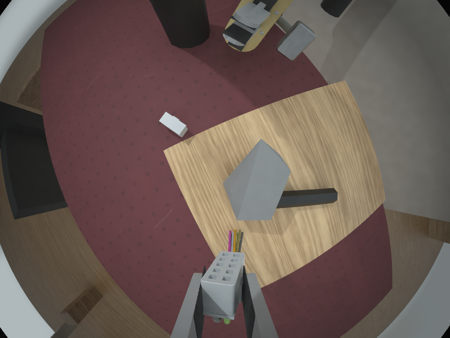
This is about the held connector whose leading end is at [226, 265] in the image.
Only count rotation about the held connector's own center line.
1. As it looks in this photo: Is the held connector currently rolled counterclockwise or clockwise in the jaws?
Clockwise
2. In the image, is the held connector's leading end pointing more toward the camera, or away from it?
Toward
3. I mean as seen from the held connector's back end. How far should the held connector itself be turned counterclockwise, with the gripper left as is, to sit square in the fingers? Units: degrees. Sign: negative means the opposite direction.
-13
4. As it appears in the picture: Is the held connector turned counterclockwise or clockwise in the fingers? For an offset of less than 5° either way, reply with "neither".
Clockwise
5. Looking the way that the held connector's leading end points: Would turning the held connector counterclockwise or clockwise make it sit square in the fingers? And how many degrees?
13° clockwise
